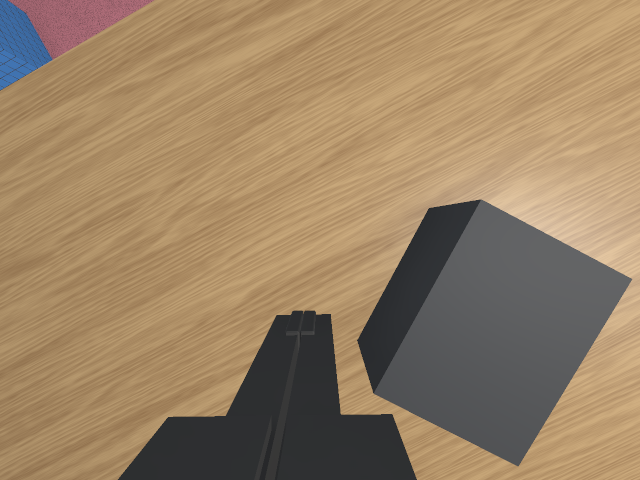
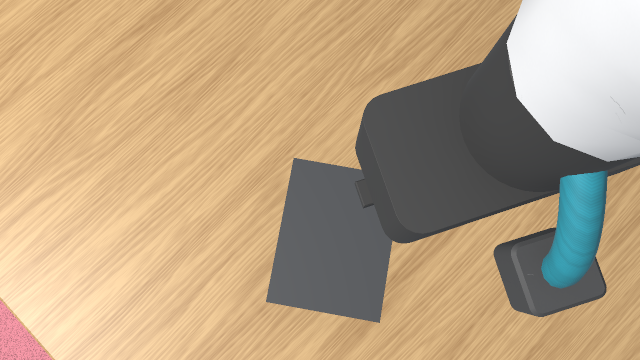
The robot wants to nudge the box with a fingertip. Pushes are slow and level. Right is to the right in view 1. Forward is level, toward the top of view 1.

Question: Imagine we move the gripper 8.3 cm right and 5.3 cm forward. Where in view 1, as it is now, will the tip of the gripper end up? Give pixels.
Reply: (471, 228)

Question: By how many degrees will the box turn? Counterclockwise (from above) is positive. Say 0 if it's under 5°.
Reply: -23
